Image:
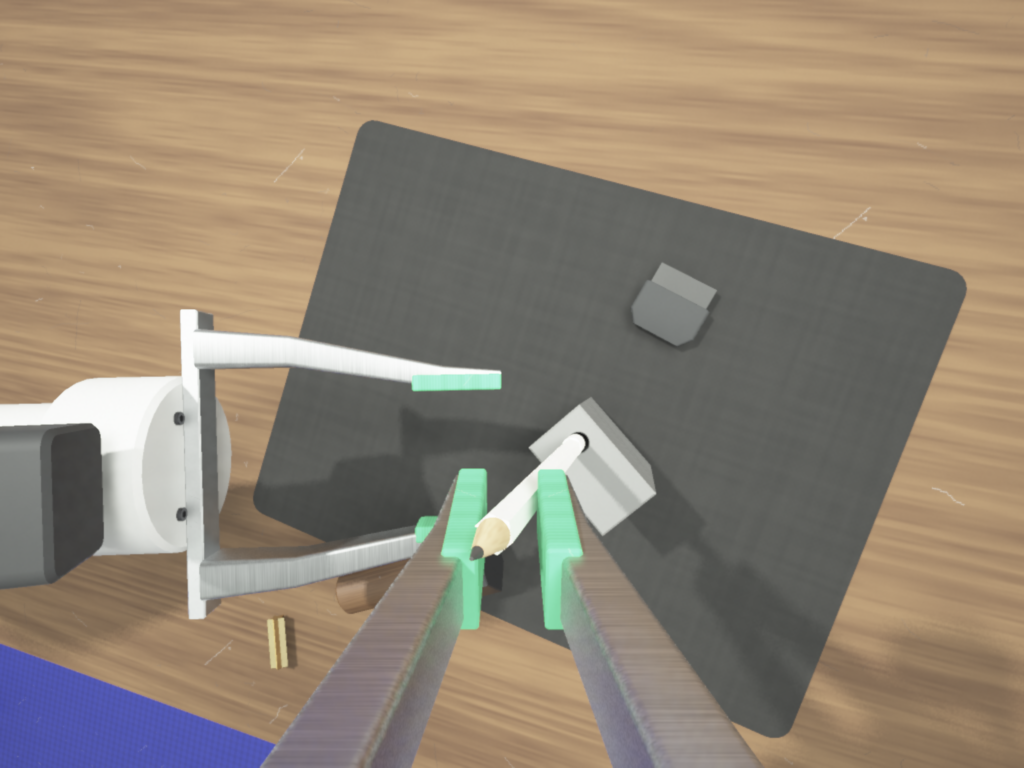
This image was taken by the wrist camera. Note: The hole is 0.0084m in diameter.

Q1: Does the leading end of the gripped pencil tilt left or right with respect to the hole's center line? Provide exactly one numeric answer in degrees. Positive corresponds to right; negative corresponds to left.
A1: 1

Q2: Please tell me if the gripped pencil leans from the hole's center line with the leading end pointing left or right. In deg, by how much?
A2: 1° right

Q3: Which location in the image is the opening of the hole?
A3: (578, 442)

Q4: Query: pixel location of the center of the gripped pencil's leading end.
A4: (575, 443)

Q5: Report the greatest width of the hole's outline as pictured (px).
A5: 21

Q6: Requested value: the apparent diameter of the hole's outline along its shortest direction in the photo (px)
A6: 21

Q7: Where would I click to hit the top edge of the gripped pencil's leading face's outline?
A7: (575, 436)

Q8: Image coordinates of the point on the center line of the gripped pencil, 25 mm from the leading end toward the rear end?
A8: (567, 452)

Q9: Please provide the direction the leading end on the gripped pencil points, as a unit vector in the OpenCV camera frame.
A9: [0.23, -0.02, 0.97]

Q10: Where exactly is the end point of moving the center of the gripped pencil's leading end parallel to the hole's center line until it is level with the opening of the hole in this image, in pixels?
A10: (575, 443)
